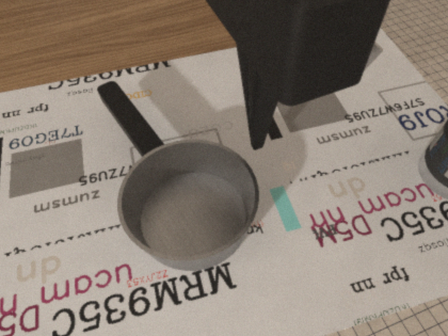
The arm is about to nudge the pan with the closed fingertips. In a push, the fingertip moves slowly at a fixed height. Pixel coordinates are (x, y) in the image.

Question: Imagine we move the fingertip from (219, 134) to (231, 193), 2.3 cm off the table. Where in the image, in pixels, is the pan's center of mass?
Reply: (186, 201)

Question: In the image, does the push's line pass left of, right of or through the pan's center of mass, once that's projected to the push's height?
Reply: Right of it

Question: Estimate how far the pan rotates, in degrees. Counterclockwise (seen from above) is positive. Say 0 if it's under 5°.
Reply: -34
